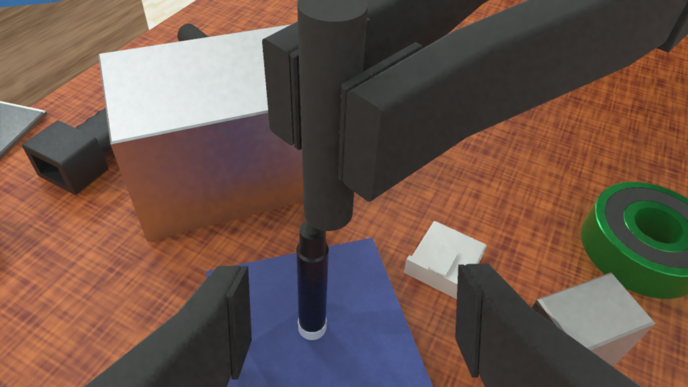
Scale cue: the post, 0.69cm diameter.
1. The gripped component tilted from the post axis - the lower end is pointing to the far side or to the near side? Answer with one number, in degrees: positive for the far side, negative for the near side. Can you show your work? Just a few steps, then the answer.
If it were straight, the gripped component would be seen about 41° from end-on
It's seen about 41° from end-on
Its back end leans 41 - 41 = 0°
=> 0
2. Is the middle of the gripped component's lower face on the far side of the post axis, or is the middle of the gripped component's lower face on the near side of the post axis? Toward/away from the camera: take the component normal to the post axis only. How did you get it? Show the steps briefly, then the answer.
Lower end at (328, 213), post at (312, 215)
Gap along the axis ≈ 0.2 mm
Pushed straight on, it lands at (328, 213)
Its miss has a component of 2.7 px to the far side
Scale that way ≈ 3.25 px/mm
Offset = 2.7 / 3.25 = 0.8 mm
=> far side
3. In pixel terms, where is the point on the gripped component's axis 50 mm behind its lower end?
(332, 14)
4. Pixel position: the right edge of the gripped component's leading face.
(352, 213)
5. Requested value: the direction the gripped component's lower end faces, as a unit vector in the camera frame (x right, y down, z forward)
[-0.03, 0.68, 0.73]
